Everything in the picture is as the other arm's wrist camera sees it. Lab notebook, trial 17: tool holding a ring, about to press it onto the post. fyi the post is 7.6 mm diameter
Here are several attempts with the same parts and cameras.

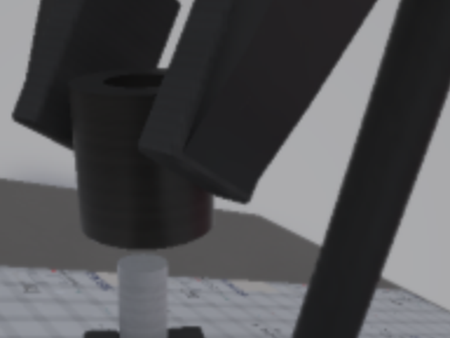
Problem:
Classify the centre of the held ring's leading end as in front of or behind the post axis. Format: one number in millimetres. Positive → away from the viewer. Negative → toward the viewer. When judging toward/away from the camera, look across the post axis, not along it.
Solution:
-5.2
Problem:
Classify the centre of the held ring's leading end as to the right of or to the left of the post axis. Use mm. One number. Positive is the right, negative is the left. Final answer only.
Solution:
0.8
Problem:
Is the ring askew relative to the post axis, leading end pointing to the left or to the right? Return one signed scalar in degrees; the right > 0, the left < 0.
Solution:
2
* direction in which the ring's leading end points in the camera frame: [0.02, 0.91, 0.42]

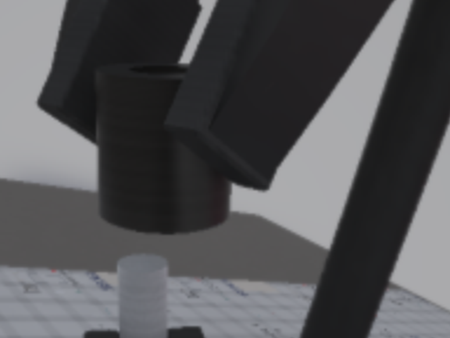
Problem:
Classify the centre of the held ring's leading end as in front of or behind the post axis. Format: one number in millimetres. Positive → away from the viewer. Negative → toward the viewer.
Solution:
-3.3
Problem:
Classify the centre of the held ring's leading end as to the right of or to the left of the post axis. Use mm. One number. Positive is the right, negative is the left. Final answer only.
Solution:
3.2
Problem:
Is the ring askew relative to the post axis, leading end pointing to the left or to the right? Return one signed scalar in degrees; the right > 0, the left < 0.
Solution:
-1
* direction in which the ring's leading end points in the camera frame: [-0.02, 0.93, 0.38]

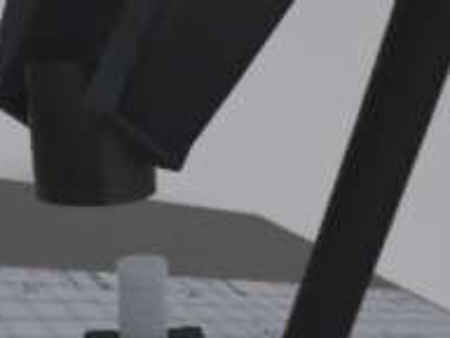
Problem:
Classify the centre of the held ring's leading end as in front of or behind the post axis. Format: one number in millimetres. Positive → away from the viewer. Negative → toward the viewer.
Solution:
6.4
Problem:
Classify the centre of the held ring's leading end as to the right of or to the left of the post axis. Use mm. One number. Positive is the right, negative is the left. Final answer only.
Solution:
-6.7
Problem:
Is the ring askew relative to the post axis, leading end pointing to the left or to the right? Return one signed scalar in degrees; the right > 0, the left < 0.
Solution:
1
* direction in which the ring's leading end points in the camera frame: [0.03, 0.96, 0.29]

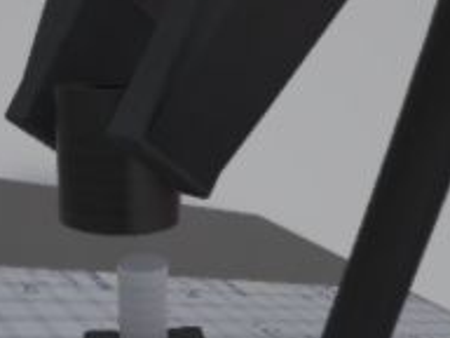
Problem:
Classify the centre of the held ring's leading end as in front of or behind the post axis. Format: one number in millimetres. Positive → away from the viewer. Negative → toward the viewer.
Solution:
3.7
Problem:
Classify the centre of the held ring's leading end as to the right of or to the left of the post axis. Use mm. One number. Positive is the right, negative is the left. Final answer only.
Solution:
-3.3
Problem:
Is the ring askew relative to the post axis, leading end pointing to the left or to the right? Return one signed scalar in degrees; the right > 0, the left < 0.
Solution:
-1
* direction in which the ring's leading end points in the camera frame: [-0.02, 0.95, 0.32]

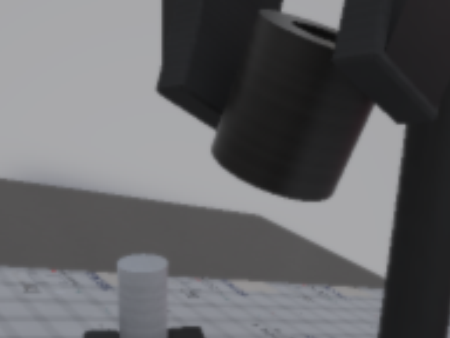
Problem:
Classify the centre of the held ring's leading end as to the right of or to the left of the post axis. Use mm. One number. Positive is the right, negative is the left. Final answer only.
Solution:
18.5
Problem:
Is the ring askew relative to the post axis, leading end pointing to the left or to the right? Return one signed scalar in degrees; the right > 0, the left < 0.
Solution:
-17
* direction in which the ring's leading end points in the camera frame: [-0.29, 0.83, 0.48]

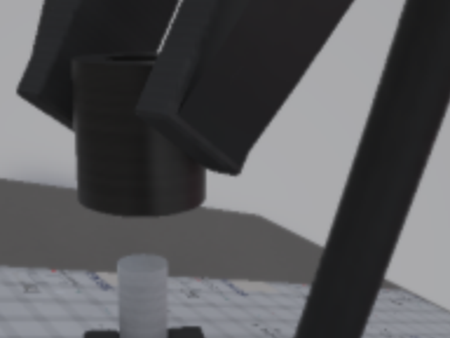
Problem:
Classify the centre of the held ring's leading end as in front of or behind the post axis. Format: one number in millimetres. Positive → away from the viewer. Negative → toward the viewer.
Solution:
0.0
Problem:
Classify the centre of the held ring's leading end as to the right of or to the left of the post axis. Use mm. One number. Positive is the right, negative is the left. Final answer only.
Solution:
0.0
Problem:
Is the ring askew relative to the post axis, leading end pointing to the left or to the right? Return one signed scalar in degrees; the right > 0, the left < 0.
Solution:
0
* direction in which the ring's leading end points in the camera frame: [-0.01, 0.93, 0.36]
